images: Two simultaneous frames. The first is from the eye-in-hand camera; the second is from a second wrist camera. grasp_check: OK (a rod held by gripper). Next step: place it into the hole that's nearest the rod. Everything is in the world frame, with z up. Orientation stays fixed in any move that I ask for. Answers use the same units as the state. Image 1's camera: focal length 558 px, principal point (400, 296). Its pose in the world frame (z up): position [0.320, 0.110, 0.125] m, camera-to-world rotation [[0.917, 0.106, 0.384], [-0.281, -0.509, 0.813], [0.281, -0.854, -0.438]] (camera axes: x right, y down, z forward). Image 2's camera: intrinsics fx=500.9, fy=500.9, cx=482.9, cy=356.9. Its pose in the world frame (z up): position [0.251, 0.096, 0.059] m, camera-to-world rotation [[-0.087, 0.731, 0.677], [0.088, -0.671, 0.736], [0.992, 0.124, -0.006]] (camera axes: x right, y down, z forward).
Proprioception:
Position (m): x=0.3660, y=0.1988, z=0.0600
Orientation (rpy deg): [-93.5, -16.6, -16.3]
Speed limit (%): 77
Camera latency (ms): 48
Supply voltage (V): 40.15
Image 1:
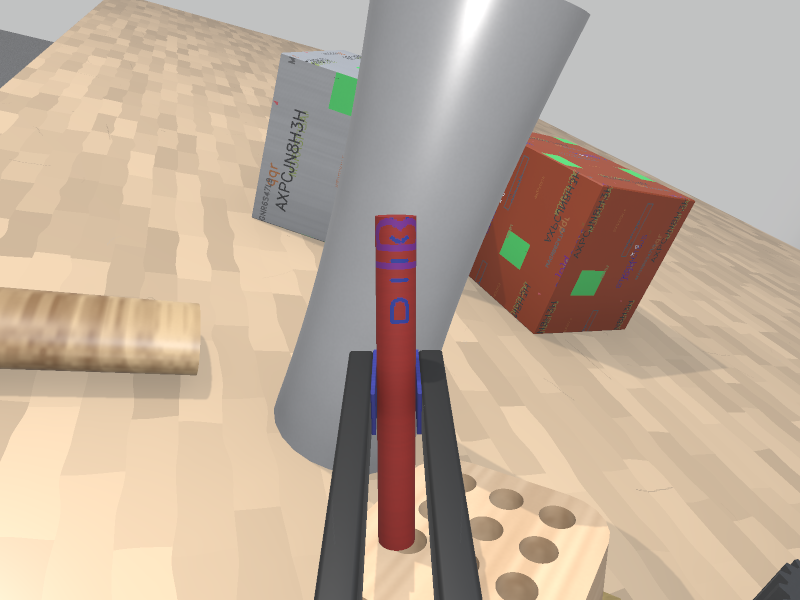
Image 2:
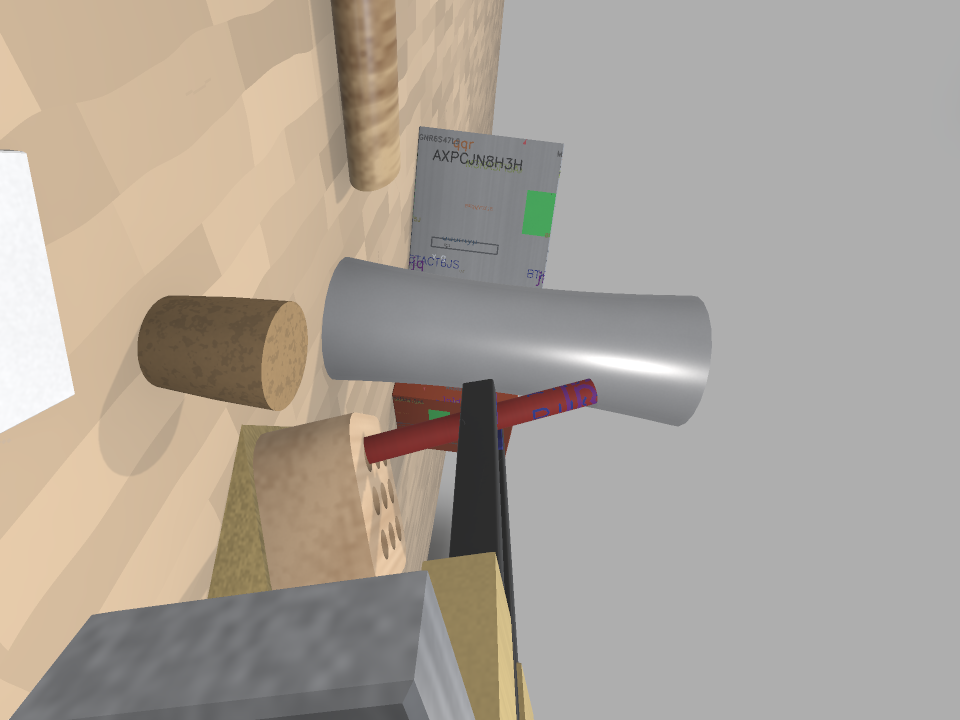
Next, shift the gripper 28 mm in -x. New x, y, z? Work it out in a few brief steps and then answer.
Now at x=0.3660, y=0.1988, z=0.0600
Move by x=-0.0280, y=0.0000, z=0.0000
x: 0.3660 - 0.0280 = 0.3380
y: 0.1988 + 0.0000 = 0.1988
z: 0.0600 + 0.0000 = 0.0600
=> x=0.3380, y=0.1988, z=0.0600
